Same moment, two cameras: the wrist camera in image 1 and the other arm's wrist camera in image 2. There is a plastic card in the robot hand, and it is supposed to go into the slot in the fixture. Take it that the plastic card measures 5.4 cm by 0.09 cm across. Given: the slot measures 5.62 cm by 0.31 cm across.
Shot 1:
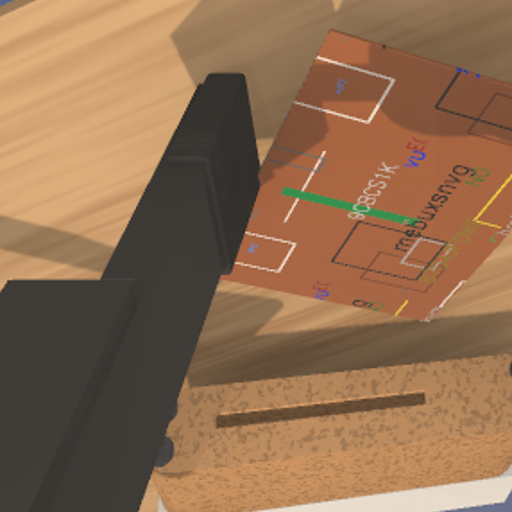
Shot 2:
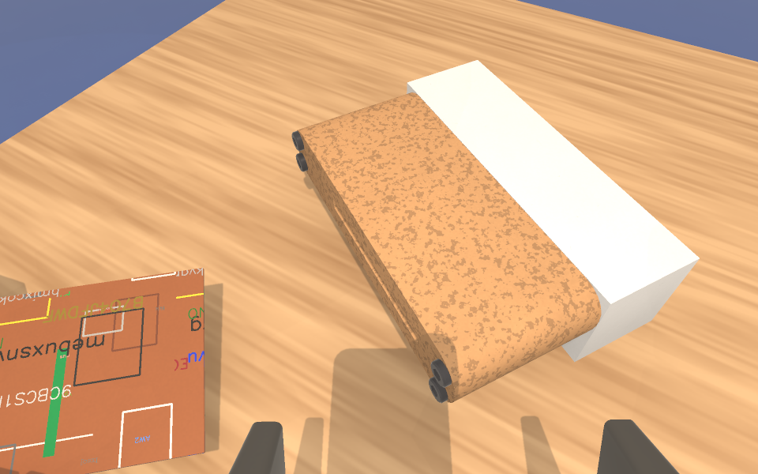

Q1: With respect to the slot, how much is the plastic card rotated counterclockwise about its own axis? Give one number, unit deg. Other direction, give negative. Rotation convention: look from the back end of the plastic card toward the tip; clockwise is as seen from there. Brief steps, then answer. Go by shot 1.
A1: Across its tip, its midline runs from (214, 276) to (423, 319)
Matched to the slot, that would run from (211, 293) to (423, 303)
So it's rolled about 9° clockwise
Final answer: -9
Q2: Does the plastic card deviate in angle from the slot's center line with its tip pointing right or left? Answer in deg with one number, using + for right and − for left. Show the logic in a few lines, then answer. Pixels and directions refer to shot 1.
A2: Tip at (323, 298)
50 mm back along its center line: (402, 185)
If it were straight, that would be at (327, 183)
The difference has a component of 74.9 px right
At about 5.14 px/mm, that's 74.9 / 5.14 = 14.6 mm
Its back end leans asin(14.6 / 50) = 17° that way, so its tip points left
Final answer: -17
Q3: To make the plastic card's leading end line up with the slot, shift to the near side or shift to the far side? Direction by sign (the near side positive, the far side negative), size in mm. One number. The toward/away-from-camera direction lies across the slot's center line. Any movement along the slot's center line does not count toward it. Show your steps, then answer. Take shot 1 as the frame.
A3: Shot 1: tip at (323, 298), slot at (323, 408)
Shot 2: tip at (204, 352), slot at (371, 265)
Let g be the gap along the axis, d the offset away from shot 1's camera, and s the offset to the right in shot 1
s ≈ -1.4 mm
In shot 1 it looks 22.9 mm out along the axis: 0.31 g + 0.95 d + 0.01 s = 22.9
In shot 2 it looks 53.4 mm out along the axis: 0.97 g + 0.2 d + 0.11 s = 53.4
Solving: g = 53.9 mm, d = 6.5 mm
Final answer: 6.5
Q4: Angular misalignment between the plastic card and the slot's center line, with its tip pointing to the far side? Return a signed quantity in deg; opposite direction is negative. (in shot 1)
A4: -1
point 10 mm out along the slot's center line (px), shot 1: (324, 395)
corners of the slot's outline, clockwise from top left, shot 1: (216, 415), (424, 391), (425, 402), (216, 427)
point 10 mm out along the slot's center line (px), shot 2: (341, 277)
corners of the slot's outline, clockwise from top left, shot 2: (333, 201), (417, 336), (416, 342), (334, 207)
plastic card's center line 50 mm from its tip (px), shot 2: (20, 382)
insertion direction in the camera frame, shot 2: [0.89, -0.36, 0.27]
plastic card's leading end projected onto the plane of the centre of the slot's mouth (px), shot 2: (373, 279)
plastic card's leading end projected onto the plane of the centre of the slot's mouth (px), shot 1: (319, 384)
